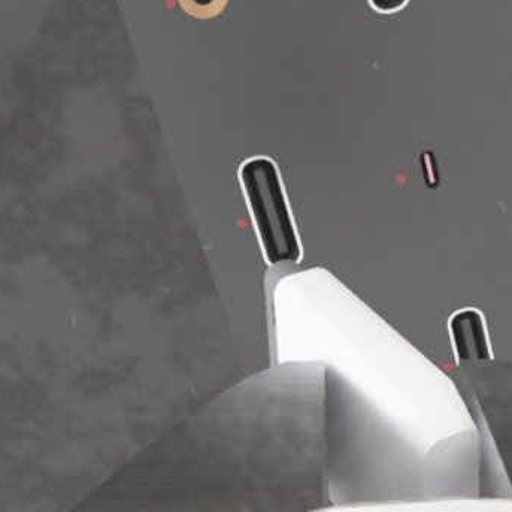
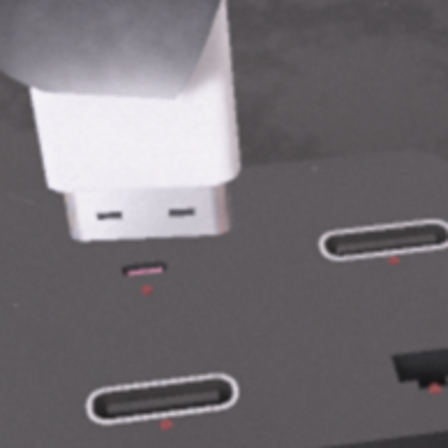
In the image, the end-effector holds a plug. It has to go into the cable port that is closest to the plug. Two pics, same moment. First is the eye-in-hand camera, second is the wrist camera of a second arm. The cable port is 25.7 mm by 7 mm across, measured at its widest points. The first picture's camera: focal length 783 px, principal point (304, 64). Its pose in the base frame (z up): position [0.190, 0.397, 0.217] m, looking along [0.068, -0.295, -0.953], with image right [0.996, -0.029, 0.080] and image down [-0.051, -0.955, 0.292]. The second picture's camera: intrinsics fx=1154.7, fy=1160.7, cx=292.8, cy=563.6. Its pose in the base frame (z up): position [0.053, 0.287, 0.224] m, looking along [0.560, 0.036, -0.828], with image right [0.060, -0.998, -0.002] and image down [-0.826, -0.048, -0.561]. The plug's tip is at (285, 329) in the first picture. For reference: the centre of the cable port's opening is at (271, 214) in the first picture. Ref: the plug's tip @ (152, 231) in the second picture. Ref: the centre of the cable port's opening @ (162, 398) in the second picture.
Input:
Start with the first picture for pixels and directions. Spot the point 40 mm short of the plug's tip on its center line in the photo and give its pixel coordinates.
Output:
(422, 487)

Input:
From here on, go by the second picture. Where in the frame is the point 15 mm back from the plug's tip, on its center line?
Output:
(138, 130)

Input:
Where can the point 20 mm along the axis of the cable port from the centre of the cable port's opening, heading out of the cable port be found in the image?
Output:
(151, 316)

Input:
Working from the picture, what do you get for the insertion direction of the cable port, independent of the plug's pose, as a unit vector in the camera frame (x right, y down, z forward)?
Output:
[0.00, 0.56, 0.83]

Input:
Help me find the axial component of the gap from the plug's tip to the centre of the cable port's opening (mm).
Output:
37 mm

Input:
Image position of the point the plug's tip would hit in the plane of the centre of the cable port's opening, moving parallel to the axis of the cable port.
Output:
(173, 395)

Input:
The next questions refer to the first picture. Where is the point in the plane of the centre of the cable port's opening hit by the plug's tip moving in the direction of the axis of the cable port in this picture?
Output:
(275, 221)

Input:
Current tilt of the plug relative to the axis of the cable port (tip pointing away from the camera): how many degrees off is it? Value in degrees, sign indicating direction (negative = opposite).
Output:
4.4

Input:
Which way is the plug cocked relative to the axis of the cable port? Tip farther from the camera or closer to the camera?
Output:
Farther

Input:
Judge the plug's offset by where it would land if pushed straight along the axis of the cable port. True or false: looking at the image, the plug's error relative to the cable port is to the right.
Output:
True

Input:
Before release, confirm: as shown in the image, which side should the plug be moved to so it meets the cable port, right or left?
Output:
Left

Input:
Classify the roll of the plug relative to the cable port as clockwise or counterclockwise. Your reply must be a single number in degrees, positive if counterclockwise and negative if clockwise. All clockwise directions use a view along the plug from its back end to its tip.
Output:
-12.9

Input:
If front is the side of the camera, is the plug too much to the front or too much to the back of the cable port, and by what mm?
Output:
Too much to the back, 2 mm.

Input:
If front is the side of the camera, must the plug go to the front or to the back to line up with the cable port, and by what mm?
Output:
To the front, 2 mm.

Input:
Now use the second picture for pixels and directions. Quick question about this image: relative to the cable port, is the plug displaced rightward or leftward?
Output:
It's displaced rightward.

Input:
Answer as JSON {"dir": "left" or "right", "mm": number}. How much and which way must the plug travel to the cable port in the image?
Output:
{"dir": "left", "mm": 2}

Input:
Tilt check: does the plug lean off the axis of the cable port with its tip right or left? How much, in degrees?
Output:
Right, 0.2°
